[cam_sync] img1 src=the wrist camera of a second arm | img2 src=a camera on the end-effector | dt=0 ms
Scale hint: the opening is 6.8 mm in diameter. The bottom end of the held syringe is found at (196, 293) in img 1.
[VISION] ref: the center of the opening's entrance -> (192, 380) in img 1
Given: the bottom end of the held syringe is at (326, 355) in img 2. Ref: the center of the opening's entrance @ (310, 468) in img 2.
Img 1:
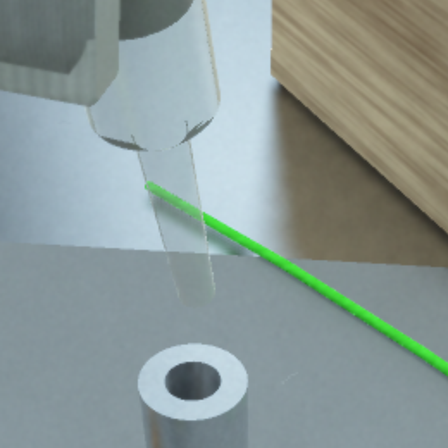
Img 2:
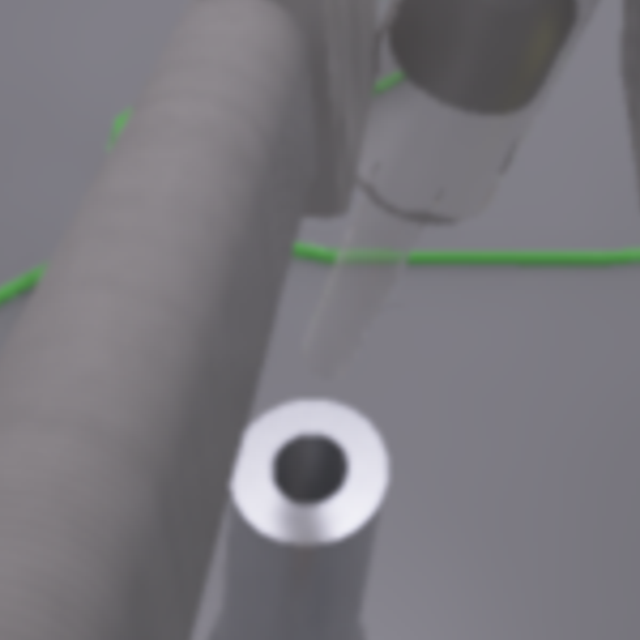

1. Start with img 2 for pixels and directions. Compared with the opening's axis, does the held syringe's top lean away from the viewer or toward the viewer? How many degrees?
Toward, 4 deg

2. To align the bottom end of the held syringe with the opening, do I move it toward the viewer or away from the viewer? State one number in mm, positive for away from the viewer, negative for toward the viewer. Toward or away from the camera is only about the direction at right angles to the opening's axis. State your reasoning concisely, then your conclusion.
Img 2: bottom at (326, 355), opening at (310, 468)
Img 1: bottom at (196, 293), opening at (192, 380)
Let g be the gap along the axis, d the offset away from img 2's camera, and s the offset to the right in img 2
s ≈ 0.1 mm
In img 2 it looks 8.2 mm out along the axis: 0.55 g + 0.84 d = 8.2
In img 1 it looks 9.4 mm out along the axis: 0.73 g - 0.14 d - 0.67 s = 9.4
Solving: g = 13.2 mm, d = 1.1 mm
Answer: -1.1

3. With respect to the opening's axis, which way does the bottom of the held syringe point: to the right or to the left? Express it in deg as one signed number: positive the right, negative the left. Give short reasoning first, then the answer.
Bottom at (326, 355)
30 mm back along its center line: (444, 102)
If it were straight, that would be at (364, 64)
The difference has a component of 83.7 px to the right
At about 14.83 px/mm, that's 83.7 / 14.83 = 5.6 mm
Its top leans asin(5.6 / 30) = 11° that way, so its bottom points to the left
Answer: -11

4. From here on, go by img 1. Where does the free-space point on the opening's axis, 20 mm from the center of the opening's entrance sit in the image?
(182, 238)

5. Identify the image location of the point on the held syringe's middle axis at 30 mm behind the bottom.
(140, 47)

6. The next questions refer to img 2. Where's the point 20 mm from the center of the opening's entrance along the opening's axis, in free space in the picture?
(330, 309)

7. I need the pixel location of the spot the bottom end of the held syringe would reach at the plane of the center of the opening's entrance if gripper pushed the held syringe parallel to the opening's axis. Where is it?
(313, 455)

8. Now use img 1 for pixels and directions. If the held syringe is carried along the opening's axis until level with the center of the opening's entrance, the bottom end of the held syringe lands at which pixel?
(202, 382)

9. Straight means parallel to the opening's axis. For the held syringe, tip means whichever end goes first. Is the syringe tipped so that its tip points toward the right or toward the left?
Its tip points toward the right.
